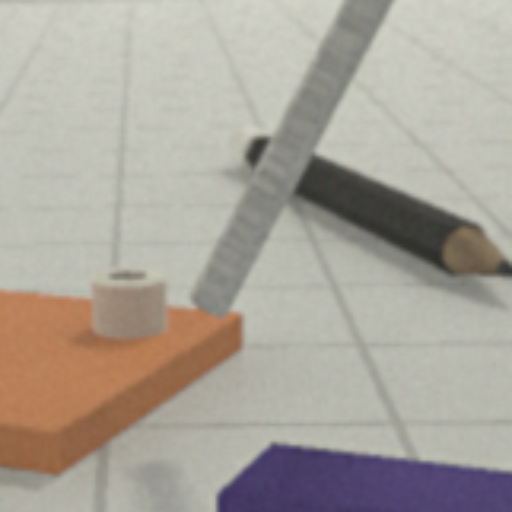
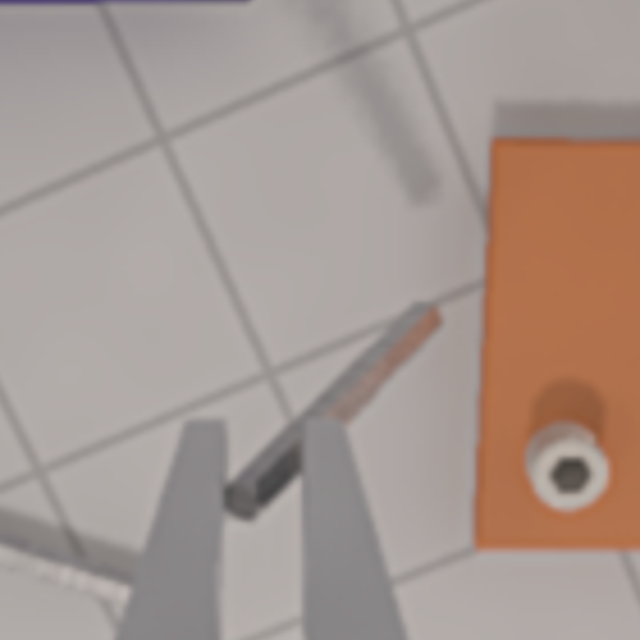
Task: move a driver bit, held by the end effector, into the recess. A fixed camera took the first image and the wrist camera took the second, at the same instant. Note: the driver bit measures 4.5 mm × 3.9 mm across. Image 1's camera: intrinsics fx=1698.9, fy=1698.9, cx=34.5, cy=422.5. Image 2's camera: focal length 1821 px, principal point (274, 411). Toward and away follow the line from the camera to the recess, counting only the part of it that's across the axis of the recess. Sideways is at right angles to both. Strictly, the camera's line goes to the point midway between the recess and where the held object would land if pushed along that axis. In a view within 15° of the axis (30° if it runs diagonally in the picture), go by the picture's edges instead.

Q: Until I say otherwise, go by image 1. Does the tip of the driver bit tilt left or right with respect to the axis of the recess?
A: Left
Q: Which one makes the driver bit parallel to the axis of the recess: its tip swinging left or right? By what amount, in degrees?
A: Right, 27°
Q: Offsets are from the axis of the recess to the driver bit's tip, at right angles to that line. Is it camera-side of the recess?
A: Yes.
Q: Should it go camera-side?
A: No.
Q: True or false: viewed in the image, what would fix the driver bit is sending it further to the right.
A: False
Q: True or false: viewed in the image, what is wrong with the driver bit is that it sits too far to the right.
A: True
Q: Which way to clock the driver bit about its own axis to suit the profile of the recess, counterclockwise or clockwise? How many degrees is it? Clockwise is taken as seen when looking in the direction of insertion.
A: Hard to tell from this view: probably between 11° clockwise and 18° counterclockwise. A closer look or another angle would help.
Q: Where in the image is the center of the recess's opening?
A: (128, 275)
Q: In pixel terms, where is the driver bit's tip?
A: (206, 308)
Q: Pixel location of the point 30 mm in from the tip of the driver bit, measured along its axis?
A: (347, 41)
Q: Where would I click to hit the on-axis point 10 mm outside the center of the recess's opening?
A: (127, 191)
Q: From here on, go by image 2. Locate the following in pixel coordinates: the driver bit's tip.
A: (426, 317)
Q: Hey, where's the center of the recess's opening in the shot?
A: (570, 474)
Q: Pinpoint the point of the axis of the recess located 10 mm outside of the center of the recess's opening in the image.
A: (584, 502)
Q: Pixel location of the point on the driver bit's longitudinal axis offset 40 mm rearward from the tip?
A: (275, 469)
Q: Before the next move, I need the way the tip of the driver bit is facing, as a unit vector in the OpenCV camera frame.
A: [0.43, -0.40, 0.81]
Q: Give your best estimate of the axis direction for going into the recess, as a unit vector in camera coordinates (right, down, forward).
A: [0.00, -0.28, 0.96]
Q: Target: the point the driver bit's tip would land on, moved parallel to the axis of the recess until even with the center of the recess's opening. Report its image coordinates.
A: (424, 312)
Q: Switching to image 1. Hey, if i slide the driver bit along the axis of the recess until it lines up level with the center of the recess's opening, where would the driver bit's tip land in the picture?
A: (206, 329)
